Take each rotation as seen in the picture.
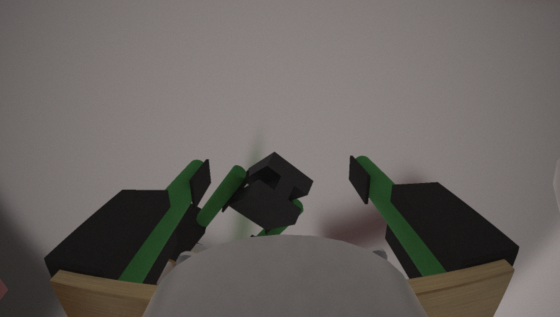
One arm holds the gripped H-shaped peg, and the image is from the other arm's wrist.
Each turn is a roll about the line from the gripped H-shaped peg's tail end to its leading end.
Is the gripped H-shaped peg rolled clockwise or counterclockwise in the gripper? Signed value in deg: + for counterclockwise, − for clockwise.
-6
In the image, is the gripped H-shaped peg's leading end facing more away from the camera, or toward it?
toward
